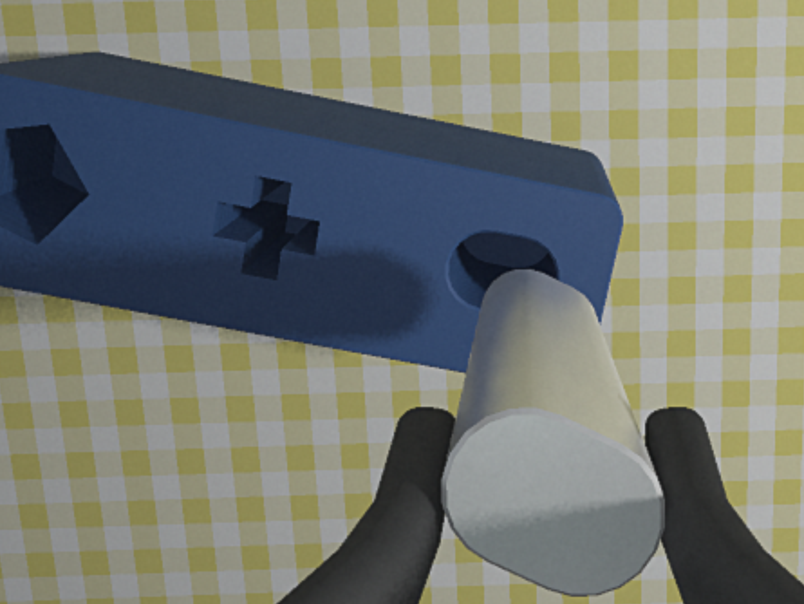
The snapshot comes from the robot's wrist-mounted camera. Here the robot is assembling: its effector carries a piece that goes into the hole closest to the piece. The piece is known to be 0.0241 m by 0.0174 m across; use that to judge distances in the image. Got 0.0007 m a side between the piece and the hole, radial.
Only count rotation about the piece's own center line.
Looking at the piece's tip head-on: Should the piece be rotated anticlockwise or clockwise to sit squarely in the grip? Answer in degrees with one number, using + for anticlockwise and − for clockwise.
-26

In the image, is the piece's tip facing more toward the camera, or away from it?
Away

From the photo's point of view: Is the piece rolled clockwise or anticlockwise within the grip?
Clockwise

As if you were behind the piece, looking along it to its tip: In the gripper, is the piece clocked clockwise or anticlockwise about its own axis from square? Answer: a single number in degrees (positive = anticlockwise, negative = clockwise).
-26
